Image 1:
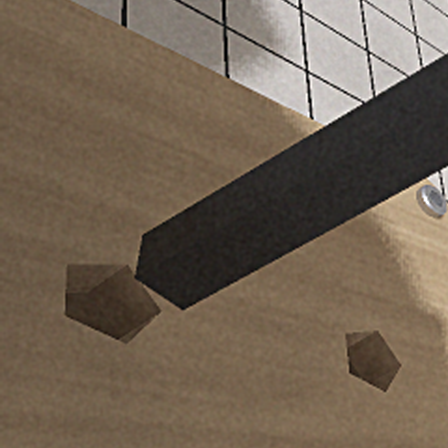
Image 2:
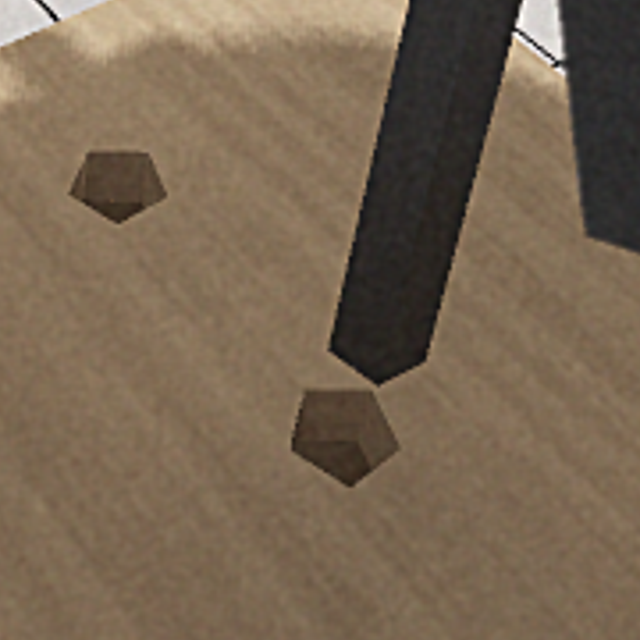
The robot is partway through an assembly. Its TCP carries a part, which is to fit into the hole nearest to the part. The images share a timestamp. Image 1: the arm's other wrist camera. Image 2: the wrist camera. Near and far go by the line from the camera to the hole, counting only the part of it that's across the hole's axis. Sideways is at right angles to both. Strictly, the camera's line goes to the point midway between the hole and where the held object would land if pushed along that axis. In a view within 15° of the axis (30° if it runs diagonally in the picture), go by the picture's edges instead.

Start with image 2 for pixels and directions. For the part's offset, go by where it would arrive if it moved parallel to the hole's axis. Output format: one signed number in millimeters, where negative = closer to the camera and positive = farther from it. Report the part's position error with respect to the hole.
1.2
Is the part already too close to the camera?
No
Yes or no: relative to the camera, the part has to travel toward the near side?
Yes
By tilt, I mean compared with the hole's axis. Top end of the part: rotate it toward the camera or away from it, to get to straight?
Toward
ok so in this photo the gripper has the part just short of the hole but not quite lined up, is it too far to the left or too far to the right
too far to the right
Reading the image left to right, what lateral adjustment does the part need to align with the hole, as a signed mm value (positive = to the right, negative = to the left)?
-0.7 mm
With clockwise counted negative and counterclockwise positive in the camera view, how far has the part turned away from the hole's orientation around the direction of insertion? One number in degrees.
-7°
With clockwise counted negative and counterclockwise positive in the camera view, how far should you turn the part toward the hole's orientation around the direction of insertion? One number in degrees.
+7°
